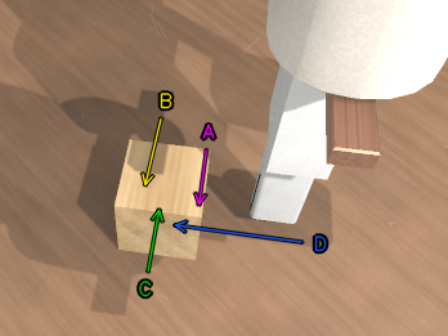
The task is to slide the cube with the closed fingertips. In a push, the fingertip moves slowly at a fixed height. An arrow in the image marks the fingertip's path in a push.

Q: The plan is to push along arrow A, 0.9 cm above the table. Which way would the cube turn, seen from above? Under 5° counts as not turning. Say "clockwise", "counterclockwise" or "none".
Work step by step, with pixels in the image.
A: The push goes from (206, 149) to (199, 204).
In the image, it goes mostly down.
The center of mass is at (163, 201). Projected to the push's height, it's at (162, 211).
The push's line passes right of the center of mass.
Pushing down, right of the center of mass, turns it clockwise.
Answer: clockwise
